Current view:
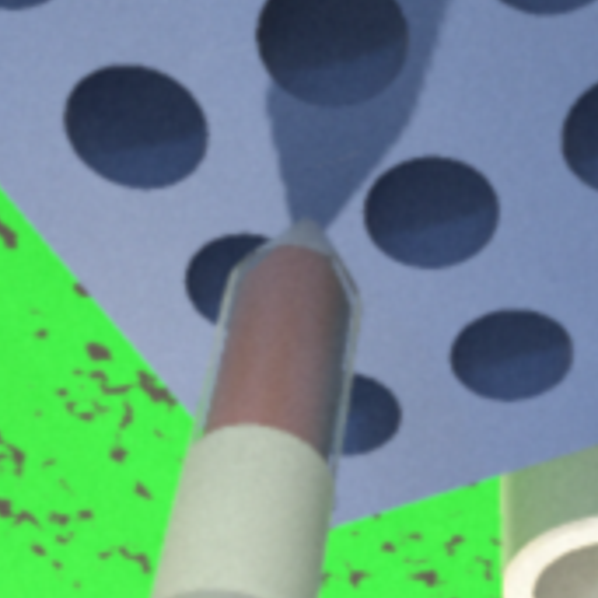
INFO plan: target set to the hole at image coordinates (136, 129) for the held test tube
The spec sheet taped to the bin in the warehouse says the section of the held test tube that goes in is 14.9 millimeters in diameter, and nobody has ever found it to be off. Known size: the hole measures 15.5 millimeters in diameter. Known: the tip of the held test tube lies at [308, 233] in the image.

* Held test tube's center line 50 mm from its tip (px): [246, 542]
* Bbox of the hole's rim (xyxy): [63, 63, 208, 189]
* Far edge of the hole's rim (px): [133, 188]
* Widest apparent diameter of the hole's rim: 149 px
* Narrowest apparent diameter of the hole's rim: 121 px
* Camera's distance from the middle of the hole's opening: 17.8 cm
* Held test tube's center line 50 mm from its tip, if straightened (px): [284, 580]
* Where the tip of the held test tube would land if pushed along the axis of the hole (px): [308, 230]

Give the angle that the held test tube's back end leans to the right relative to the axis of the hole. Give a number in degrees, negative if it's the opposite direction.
-4.8

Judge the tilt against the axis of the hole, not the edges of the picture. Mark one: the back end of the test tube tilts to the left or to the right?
left

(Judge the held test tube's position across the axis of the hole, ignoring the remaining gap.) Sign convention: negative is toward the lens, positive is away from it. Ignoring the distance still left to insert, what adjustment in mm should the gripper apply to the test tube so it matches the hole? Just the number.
-9.7

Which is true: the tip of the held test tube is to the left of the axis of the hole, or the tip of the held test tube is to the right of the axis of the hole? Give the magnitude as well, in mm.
Right, 19.9 mm

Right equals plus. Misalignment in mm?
19.9 mm

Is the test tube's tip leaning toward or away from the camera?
It's leaning away from the camera.
